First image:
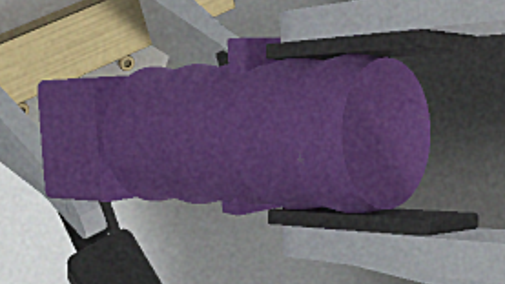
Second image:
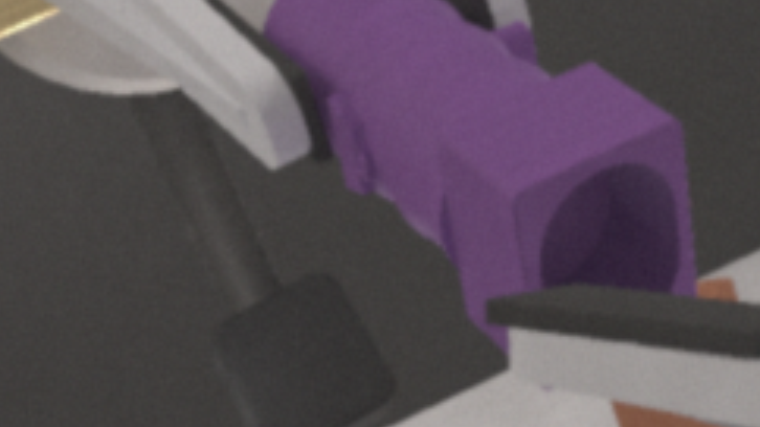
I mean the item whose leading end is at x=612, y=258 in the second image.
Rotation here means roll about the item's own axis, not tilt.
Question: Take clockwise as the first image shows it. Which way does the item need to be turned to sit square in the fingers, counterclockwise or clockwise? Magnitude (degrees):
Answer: 4° clockwise
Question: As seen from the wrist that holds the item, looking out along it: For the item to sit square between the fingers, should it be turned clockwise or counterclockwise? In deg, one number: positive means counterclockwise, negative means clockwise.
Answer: -4
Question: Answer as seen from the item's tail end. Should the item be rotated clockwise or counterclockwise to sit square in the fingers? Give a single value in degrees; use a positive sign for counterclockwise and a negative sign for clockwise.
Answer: -4
